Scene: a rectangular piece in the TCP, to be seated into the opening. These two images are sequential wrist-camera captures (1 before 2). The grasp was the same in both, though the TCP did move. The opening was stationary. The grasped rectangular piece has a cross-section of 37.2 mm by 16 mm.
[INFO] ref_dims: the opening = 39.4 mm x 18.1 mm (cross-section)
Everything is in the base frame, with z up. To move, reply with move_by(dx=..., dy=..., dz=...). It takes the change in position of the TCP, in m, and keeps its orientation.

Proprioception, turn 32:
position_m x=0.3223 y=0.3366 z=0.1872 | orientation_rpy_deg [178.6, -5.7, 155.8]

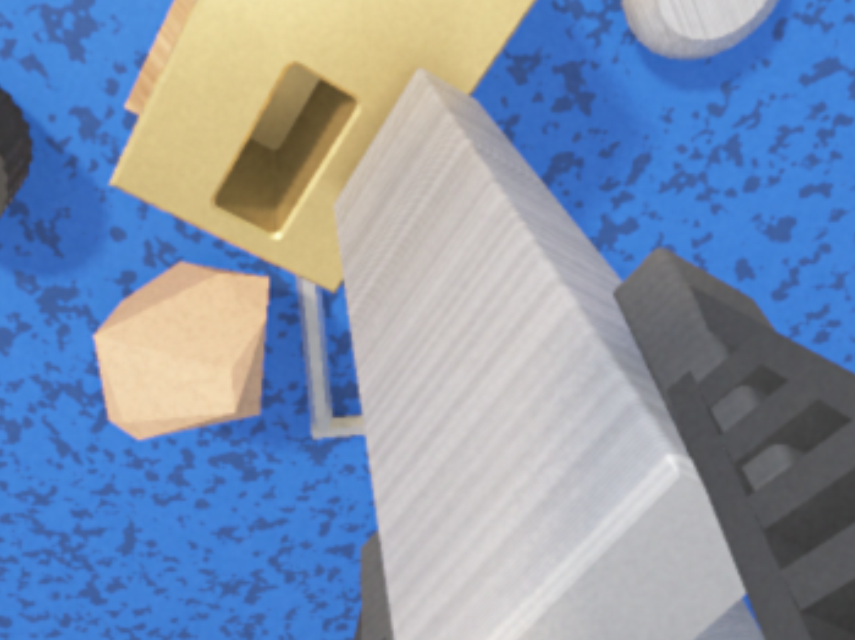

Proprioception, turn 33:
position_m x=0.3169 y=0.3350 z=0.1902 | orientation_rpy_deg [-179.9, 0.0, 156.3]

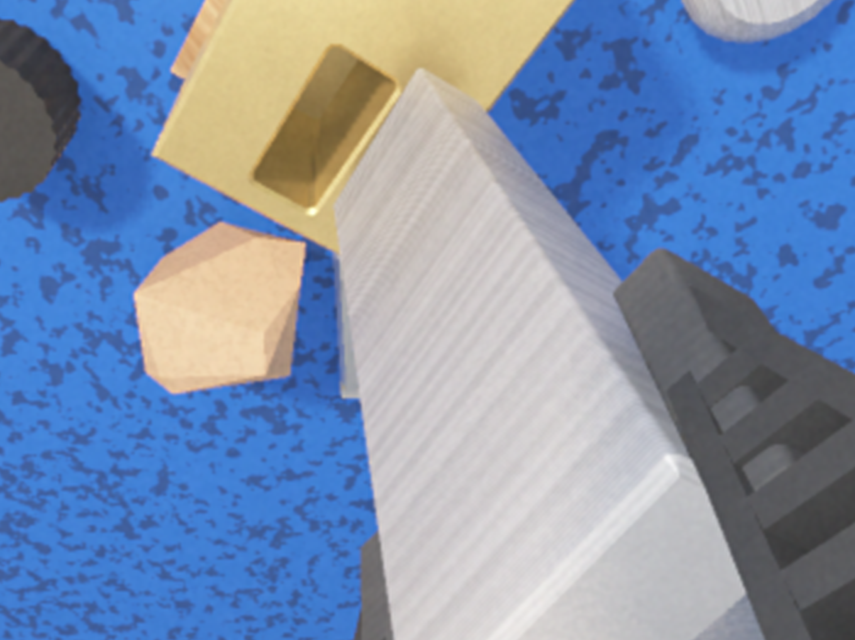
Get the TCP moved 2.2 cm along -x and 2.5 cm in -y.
move_by(dx=-0.0220, dy=-0.0250, dz=0.0000)
